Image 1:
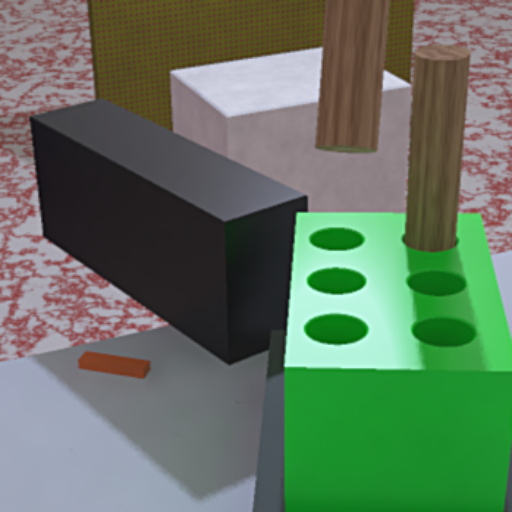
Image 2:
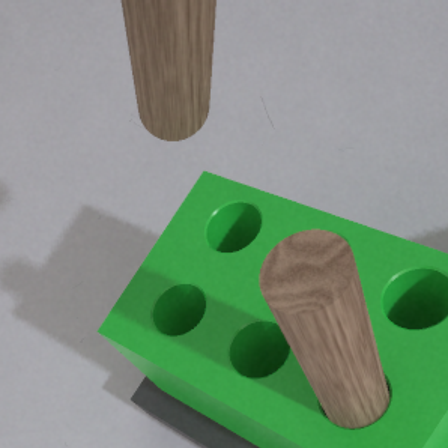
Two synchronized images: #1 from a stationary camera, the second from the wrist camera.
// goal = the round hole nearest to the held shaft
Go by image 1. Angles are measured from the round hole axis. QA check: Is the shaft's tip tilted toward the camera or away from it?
The tip is tilted 28° toward the camera.

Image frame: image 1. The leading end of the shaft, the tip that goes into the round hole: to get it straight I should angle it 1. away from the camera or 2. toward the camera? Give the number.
1

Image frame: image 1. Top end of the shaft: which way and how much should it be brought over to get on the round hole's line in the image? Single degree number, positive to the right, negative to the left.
-3°

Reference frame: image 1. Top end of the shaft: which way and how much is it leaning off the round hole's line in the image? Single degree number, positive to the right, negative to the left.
3°

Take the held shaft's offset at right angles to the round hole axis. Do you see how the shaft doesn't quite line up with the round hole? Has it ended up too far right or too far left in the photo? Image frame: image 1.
It's ended up too far right.

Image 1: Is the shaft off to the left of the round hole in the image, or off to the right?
It's off to the right.

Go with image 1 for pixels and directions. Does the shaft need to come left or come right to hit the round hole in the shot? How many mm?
Left, 1.7 mm

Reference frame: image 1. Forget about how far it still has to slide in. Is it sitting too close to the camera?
No

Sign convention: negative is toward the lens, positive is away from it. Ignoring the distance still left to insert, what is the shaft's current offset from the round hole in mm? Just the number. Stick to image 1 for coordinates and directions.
4.3

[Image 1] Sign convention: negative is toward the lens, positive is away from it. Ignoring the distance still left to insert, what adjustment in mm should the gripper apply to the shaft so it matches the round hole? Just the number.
-4.3
